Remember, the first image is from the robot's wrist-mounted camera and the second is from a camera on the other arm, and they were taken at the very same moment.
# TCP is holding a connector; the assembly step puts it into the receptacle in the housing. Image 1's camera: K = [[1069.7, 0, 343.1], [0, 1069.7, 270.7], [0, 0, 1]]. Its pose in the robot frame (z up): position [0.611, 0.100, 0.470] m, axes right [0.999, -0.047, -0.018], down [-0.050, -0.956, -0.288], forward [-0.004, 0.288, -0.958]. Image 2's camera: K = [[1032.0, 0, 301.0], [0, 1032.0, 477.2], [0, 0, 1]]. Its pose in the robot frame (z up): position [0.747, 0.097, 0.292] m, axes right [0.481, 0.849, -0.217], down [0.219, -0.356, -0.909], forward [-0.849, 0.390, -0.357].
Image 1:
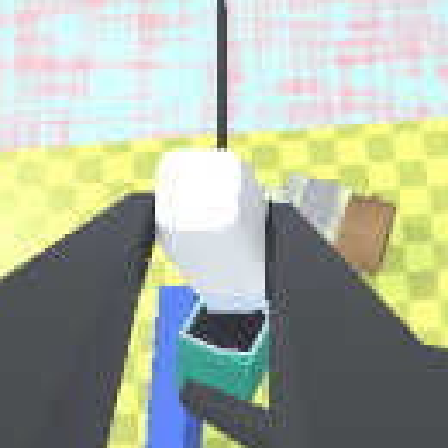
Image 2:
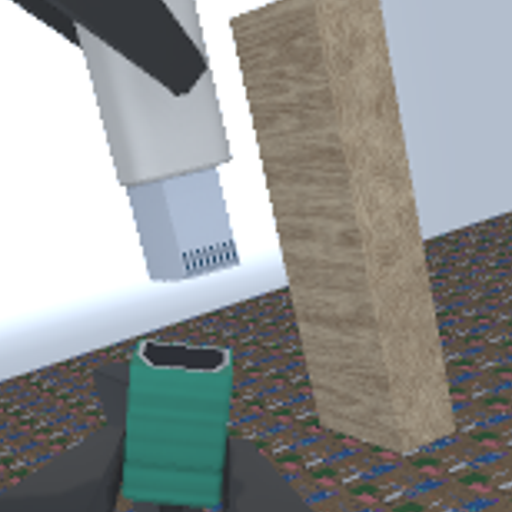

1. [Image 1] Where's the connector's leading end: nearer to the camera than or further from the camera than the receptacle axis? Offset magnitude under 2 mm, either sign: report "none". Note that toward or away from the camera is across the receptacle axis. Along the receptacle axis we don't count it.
none
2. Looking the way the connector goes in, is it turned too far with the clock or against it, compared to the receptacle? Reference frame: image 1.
Against it
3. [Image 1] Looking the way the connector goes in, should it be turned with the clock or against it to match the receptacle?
With it
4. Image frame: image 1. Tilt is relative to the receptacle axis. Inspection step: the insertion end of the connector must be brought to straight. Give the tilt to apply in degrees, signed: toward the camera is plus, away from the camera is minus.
17°
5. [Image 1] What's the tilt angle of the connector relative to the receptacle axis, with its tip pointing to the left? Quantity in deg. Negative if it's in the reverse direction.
-11
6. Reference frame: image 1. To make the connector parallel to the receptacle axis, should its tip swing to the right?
no
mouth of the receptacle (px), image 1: [229, 321]
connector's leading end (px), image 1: [245, 280]
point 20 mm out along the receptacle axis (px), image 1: [234, 267]
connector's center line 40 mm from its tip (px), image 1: [206, 206]
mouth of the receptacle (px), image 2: [183, 356]
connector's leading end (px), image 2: [199, 271]
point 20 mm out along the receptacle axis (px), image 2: [194, 237]
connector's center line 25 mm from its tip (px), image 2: [159, 111]
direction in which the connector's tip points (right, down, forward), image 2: [0.22, 0.93, 0.30]
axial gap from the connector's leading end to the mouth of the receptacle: 15 mm
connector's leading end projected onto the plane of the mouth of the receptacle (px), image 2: [191, 360]
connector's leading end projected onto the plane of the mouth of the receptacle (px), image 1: [240, 319]
